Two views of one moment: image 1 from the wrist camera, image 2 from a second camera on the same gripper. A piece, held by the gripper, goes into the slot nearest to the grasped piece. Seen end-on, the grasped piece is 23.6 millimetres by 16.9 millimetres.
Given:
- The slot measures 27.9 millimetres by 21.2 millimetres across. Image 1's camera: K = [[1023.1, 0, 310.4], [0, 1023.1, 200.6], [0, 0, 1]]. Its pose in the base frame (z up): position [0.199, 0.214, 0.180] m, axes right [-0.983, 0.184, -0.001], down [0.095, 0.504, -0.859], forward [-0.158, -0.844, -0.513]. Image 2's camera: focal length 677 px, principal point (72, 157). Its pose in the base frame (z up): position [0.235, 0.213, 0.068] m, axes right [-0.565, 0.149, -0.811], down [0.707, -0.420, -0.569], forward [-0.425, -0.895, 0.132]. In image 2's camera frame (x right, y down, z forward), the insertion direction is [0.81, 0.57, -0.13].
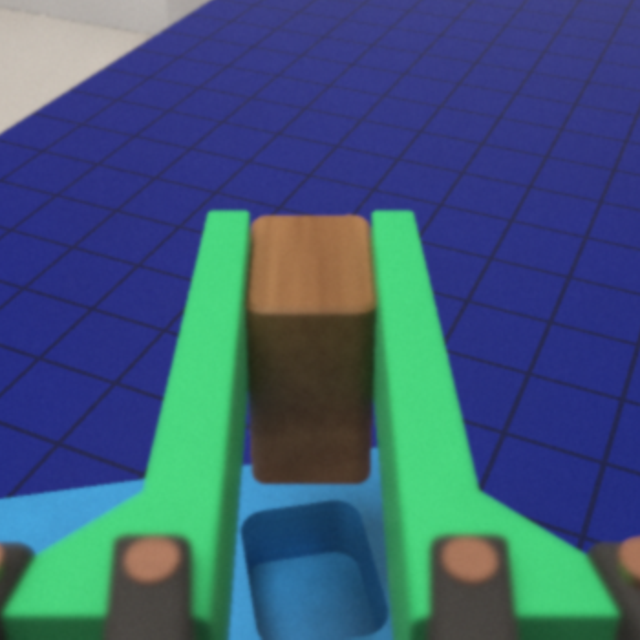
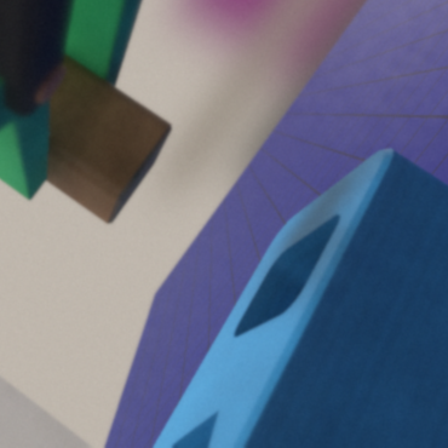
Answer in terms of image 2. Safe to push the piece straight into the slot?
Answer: No. Roll the piece 10.6° counterclockwise, as seen from its rear end. Then push it straight in.
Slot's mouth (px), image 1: (311, 568)
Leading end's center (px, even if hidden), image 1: (311, 429)
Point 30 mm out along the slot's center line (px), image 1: (311, 434)
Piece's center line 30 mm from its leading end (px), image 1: (310, 261)
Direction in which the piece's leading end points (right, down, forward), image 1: [0.00, 0.87, 0.50]
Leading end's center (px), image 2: (140, 178)
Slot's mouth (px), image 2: (283, 278)
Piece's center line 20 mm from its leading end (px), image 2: (52, 118)
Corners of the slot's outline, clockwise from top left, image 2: (276, 255), (347, 206), (292, 309), (228, 341)
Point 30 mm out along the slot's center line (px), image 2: (144, 181)
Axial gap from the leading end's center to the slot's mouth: 30.9 mm
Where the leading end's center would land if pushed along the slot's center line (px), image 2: (283, 278)
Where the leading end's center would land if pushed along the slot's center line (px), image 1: (311, 569)
